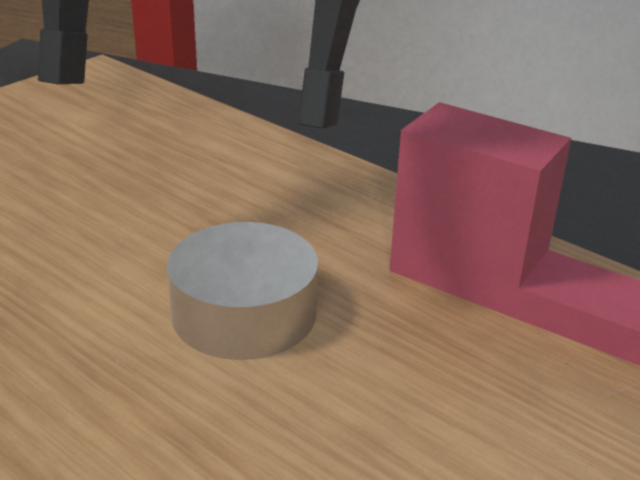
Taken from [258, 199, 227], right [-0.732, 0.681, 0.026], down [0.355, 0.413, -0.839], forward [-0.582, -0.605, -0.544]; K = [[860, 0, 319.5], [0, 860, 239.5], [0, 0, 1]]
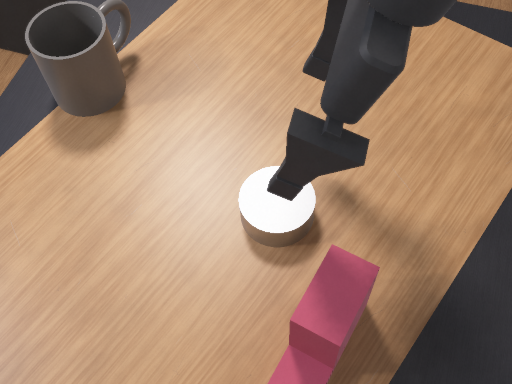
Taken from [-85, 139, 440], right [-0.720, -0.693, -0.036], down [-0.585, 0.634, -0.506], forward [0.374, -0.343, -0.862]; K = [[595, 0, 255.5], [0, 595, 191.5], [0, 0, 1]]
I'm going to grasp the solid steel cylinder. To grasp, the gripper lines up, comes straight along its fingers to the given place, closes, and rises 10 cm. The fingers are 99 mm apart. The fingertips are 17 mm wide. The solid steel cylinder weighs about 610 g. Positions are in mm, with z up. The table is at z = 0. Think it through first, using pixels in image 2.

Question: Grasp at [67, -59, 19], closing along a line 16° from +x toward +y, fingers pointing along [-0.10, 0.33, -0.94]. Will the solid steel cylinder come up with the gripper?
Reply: Open fingertips: [254, 168] and [364, 214]
Their height above the table: 19 mm
Way in: clear.
The fingers overlap it by 10 mm from their tips.
They meet a corner or a slope.
That's too steep for friction to hold.
Answer: No
